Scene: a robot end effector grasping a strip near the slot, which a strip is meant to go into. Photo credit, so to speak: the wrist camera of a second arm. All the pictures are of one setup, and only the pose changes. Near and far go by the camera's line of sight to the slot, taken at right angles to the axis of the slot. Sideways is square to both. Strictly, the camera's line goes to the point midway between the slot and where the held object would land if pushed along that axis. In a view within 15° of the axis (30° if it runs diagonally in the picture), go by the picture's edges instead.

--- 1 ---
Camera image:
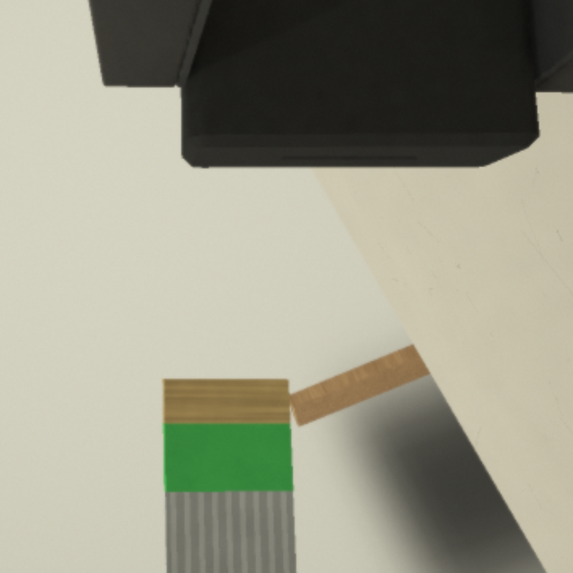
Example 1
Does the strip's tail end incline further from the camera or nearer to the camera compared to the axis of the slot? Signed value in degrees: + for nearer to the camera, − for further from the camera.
-0.2
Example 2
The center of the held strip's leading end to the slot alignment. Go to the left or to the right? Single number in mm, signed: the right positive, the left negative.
+12
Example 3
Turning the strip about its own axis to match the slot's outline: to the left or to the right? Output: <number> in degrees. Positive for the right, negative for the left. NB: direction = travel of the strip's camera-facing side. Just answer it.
-11.2
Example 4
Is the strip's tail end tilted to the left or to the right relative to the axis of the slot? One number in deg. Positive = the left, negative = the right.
-0.4

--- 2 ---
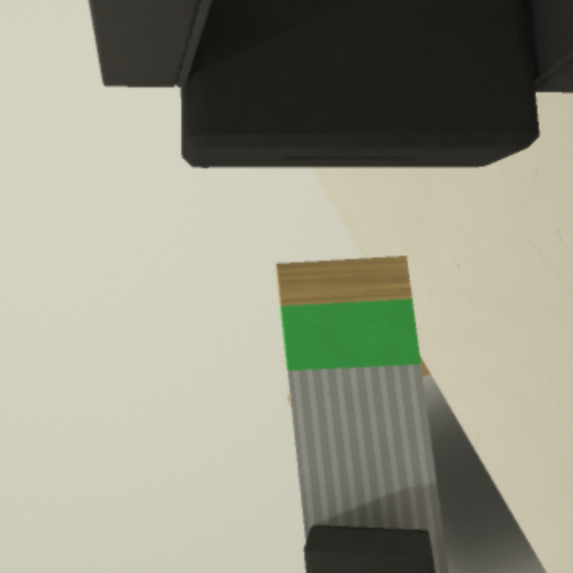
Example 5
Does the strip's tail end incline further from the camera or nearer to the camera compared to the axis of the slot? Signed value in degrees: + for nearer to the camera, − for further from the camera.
-2.0
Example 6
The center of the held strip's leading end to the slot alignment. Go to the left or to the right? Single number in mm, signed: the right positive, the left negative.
+1
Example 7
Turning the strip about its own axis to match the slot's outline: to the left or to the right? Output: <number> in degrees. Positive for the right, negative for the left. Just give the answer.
-0.5
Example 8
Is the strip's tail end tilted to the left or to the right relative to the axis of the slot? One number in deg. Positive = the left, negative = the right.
-3.8

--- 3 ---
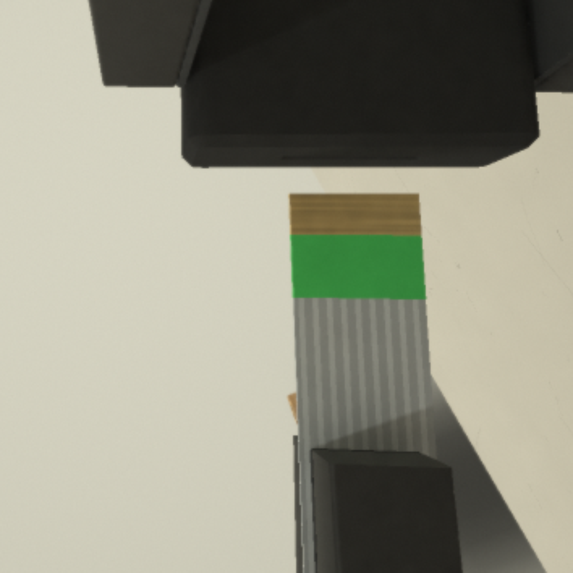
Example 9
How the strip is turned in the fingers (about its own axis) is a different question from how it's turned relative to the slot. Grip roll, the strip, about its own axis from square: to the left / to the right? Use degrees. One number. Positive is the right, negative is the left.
0.0
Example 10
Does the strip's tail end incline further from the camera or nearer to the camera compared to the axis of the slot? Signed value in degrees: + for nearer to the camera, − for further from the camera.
0.0
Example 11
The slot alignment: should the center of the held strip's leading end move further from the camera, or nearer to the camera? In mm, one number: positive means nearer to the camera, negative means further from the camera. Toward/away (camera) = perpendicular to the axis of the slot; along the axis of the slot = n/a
0
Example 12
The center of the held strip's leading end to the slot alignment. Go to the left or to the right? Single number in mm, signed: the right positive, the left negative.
0
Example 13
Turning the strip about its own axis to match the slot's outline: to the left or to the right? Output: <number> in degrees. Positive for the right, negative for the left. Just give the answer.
0.0
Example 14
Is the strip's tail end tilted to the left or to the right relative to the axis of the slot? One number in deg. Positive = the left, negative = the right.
0.0

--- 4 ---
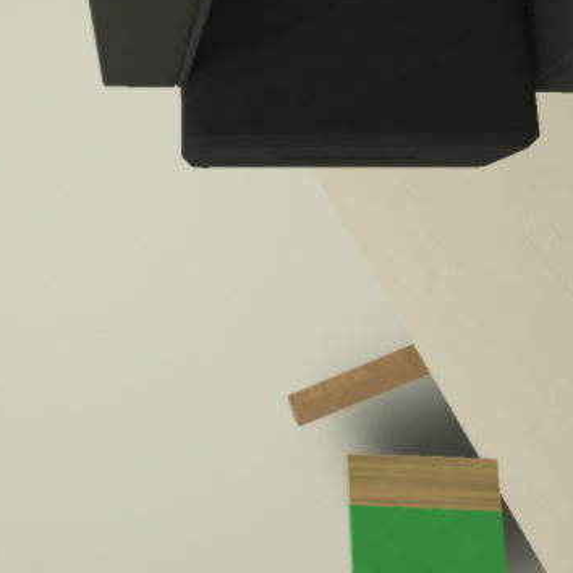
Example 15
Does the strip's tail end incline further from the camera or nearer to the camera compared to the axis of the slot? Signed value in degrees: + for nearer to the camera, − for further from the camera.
0.0
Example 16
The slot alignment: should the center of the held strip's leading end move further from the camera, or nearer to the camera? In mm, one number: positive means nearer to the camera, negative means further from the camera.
-5
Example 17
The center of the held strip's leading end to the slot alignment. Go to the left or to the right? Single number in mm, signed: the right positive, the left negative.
-4
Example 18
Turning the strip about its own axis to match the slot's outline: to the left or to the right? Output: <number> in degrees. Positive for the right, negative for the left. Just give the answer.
-0.1
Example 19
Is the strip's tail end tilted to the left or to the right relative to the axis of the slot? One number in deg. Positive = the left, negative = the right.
0.0
